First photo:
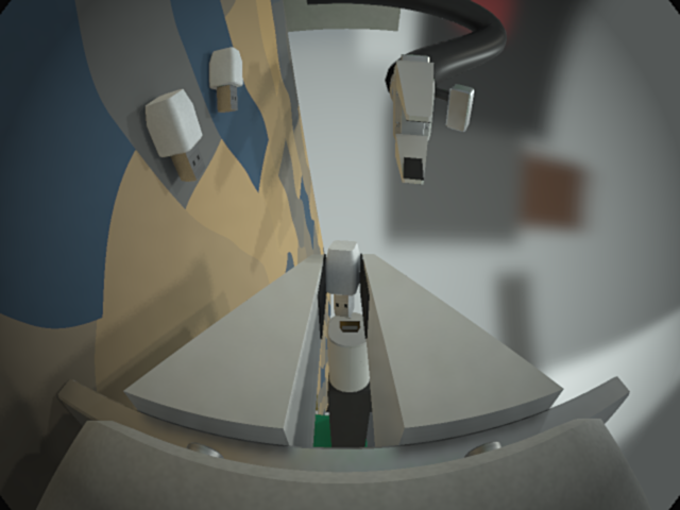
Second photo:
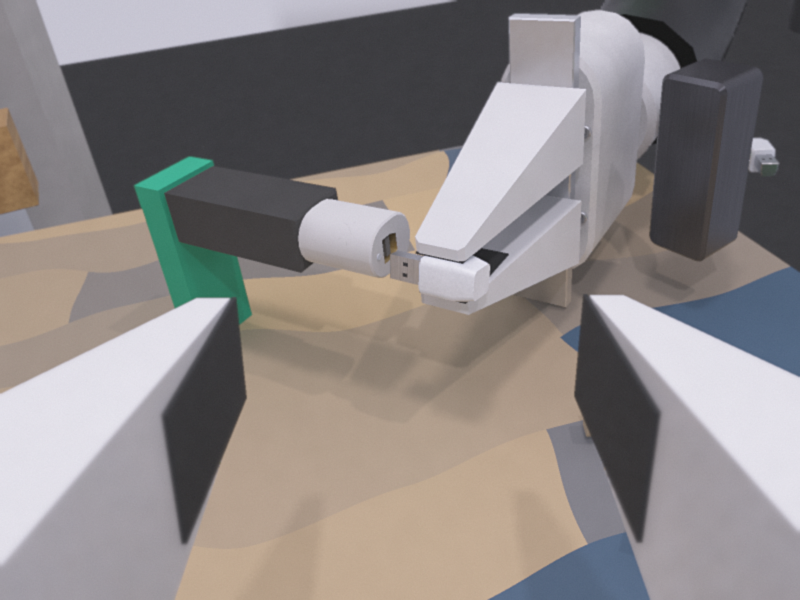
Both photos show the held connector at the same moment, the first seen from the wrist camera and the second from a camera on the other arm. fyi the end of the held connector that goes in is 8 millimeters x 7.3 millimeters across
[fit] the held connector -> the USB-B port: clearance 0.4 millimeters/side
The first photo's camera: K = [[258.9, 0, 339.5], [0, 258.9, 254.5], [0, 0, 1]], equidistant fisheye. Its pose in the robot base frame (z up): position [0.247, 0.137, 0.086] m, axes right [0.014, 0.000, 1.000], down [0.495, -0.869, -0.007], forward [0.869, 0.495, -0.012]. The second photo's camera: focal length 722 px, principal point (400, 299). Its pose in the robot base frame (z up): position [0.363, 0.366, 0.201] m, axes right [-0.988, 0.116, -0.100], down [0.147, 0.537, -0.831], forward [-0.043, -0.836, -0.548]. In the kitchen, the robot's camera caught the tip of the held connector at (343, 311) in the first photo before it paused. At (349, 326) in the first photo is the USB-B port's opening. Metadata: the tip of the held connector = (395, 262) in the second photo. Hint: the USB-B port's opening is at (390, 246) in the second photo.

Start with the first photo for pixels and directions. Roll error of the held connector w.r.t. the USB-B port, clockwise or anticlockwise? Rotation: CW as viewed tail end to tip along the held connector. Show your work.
Across its tip, its midline runs from (334, 310) to (352, 313)
Matched to the USB-B port, that would run from (334, 312) to (353, 311)
So it's rolled about 12° clockwise
Answer: Clockwise
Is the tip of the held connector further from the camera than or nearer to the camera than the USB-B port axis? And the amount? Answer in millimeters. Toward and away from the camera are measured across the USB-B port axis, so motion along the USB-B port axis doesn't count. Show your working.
The first photo: tip at (343, 311), USB-B port at (349, 326)
The second photo: tip at (395, 262), USB-B port at (390, 246)
Let g be the gap along the axis, d the offset away from the first photo's camera, and s the offset to the right in the first photo
s ≈ -2.7 mm
In the first photo it looks 6.1 mm out along the axis: 0.79 g + 0.62 d + 0.01 s = 6.1
In the second photo it looks 2.9 mm out along the axis: 0.86 g - 0.43 d - 0.28 s = 2.9
Solving: g = 4.5 mm, d = 4.1 mm
Answer: 4.1 mm further
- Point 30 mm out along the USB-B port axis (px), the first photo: (350, 260)
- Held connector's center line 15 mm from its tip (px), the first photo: (343, 280)
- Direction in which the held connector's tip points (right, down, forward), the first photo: [0.01, 0.93, 0.38]
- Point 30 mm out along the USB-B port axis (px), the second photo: (474, 264)
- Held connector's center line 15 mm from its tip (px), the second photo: (437, 272)
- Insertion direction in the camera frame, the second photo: [-0.85, -0.22, 0.48]
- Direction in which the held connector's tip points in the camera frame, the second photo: [-0.85, -0.22, 0.48]
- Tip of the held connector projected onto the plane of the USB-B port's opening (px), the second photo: (383, 260)
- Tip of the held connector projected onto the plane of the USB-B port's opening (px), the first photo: (343, 320)
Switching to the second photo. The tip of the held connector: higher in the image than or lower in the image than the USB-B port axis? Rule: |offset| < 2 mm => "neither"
Lower
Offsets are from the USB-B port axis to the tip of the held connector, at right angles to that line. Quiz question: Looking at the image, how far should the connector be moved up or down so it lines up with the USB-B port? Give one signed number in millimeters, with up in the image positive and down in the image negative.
+4.6 mm
